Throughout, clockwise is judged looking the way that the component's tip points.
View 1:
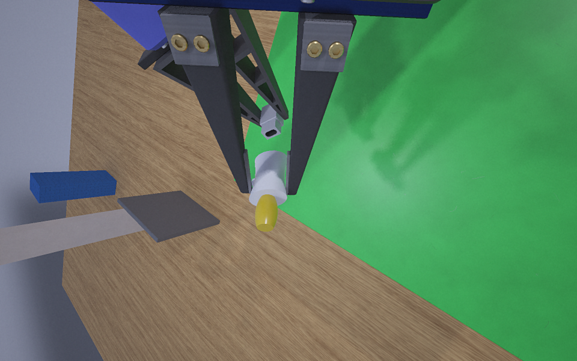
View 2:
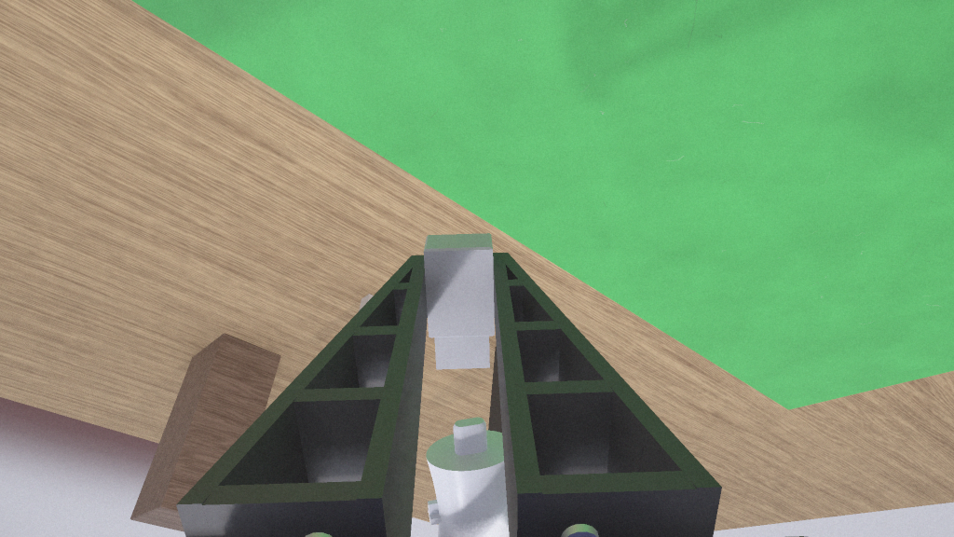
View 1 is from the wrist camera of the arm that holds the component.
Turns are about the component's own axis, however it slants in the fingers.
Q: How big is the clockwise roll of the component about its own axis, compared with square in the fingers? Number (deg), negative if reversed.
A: -22

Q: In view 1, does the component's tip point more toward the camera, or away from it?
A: away

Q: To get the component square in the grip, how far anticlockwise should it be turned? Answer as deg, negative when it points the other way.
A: -22
